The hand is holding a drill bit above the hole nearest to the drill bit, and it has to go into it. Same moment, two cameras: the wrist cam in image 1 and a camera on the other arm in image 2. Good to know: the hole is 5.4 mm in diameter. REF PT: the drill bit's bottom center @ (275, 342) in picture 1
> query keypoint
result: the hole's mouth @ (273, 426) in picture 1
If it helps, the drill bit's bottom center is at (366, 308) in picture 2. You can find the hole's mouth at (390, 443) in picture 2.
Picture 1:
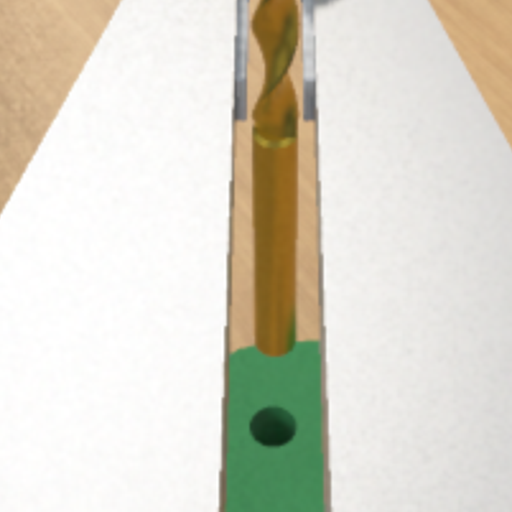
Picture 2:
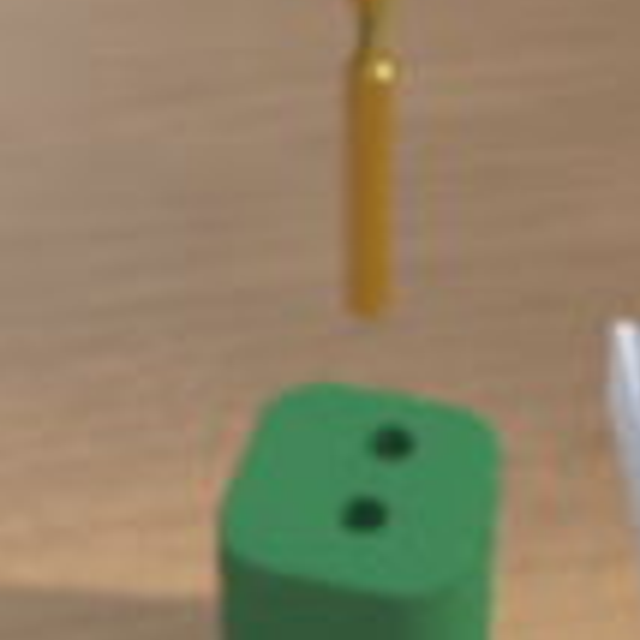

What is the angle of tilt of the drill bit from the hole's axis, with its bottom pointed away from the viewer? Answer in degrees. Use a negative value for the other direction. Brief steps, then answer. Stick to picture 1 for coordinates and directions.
If it were straight, the drill bit would be seen about 38° from end-on
It's seen about 38° from end-on
Its tail end leans 38 - 38 = 0°
Final answer: 0
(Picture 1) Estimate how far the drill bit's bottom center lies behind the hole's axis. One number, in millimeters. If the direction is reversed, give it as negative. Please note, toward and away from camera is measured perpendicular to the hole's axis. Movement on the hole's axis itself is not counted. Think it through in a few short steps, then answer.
Picture 1: bottom at (275, 342), hole at (273, 426)
Picture 2: bottom at (366, 308), hole at (390, 443)
Let g be the gap along the axis, d the offset away from picture 1's camera, and s the offset to the right in picture 1
s ≈ 0.2 mm
In picture 1 it looks 8.4 mm out along the axis: 0.58 g + 0.82 d = 8.4
In picture 2 it looks 13.6 mm out along the axis: 0.71 g - 0.23 d - 0.66 s = 13.6
Solving: g = 18.4 mm, d = -2.8 mm
Final answer: -2.8
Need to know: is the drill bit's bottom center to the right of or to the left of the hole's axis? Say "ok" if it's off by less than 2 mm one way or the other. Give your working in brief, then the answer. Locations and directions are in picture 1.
Bottom at (275, 342), hole at (273, 426)
Gap along the axis ≈ 18.5 mm
Pushed straight in, it lands at (275, 447)
Its miss has a component of 2.0 px to the right
Scale that way ≈ 8.85 px/mm
Offset = 2.0 / 8.85 = 0.2 mm
Final answer: ok
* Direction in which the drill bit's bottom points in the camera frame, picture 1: [0.00, 0.82, 0.57]
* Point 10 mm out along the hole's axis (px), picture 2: (391, 374)
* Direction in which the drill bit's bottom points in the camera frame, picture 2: [0.04, 0.75, 0.66]
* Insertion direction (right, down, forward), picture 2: [0.04, 0.75, 0.66]
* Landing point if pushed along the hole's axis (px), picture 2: (365, 438)
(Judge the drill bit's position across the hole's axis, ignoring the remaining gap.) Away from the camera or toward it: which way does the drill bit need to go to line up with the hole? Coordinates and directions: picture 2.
toward
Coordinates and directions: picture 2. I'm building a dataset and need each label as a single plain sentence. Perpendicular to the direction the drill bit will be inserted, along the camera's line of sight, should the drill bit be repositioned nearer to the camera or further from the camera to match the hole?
It should be repositioned nearer to the camera.
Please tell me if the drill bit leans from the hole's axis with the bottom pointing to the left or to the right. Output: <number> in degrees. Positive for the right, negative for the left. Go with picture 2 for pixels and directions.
0
